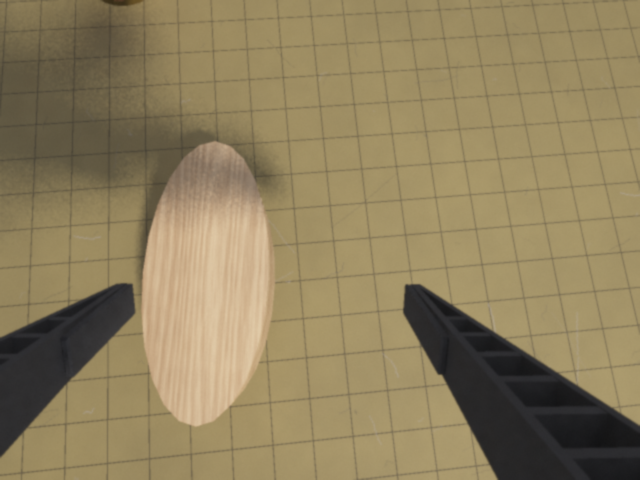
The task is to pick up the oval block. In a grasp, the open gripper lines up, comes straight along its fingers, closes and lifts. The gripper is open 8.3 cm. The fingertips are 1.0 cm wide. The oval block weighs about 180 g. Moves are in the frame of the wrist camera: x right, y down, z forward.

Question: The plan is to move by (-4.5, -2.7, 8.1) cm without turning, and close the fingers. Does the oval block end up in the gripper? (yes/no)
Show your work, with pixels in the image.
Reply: Open fingertips: (118, 221) and (283, 222)
Their height above the table: 4.2 cm
Way in: clear.
The fingers overlap it by 0.6 cm from their tips.
Width at the pads: 5.7 cm
Once gripped, the pads press on it about 10° from head-on.
Weight: about 180 g
Center of mass: (215, 278)
The pads can hold that.
Answer: yes
